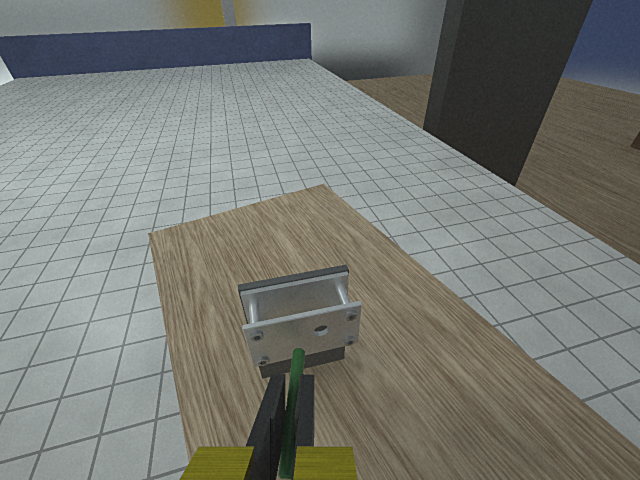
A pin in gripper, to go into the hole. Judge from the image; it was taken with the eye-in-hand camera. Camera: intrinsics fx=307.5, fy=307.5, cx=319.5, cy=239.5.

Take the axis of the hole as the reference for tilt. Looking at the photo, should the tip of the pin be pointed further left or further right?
It should be pointed further left.
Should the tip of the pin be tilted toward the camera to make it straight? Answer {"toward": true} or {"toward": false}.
{"toward": false}
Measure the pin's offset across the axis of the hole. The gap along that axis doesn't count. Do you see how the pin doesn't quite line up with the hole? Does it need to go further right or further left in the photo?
It needs to go further right.
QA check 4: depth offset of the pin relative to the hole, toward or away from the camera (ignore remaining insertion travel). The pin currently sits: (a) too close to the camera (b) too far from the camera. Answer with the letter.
b
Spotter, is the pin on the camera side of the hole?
No
